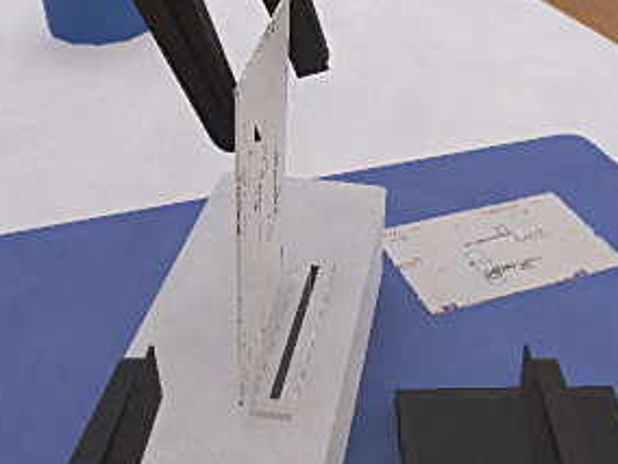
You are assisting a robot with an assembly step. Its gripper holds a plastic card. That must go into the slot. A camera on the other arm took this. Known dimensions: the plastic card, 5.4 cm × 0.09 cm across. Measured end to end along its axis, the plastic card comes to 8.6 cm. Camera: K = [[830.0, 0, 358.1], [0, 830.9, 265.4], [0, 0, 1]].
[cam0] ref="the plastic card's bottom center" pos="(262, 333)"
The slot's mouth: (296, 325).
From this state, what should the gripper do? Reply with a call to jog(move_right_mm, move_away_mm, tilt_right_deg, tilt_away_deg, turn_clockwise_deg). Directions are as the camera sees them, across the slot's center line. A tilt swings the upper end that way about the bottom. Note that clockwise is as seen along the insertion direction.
jog(9.6, 2.9, -3, 1, 2)

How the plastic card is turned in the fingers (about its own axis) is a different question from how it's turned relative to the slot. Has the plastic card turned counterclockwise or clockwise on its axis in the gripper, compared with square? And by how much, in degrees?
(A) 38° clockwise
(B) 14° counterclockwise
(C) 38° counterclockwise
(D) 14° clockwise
B

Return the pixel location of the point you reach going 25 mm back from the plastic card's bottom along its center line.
(263, 261)

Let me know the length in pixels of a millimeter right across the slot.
3.6

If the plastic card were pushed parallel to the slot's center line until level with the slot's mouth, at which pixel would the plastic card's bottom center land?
(262, 334)

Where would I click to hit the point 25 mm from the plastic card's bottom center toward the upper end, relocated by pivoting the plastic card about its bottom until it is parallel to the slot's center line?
(257, 260)
